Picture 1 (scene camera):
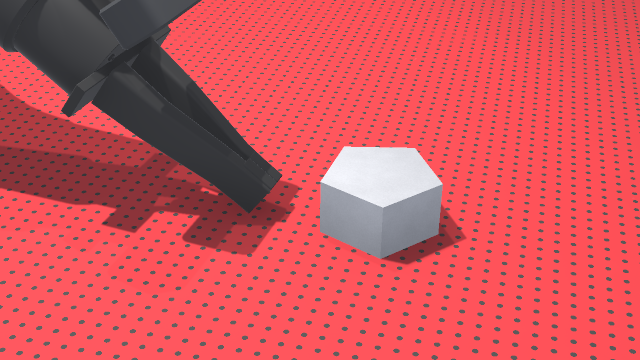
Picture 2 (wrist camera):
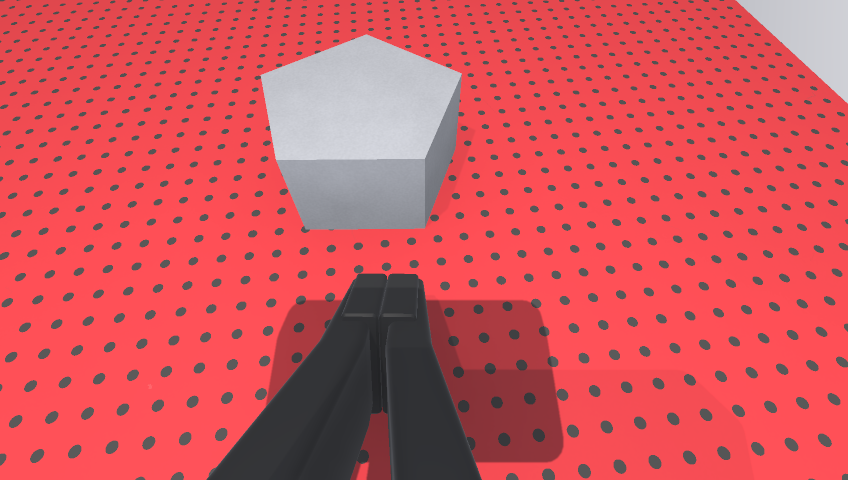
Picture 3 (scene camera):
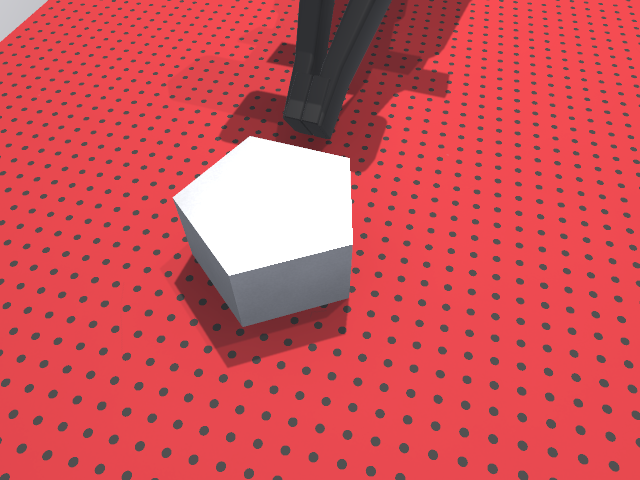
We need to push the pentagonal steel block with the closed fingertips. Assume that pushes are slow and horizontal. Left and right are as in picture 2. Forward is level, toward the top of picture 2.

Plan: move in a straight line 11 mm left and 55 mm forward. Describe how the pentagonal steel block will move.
It slides along with almost no turn.

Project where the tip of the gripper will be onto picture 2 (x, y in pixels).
(365, 168)

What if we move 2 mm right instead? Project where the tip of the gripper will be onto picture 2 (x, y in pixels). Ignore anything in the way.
(398, 317)

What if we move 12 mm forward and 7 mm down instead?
(392, 288)
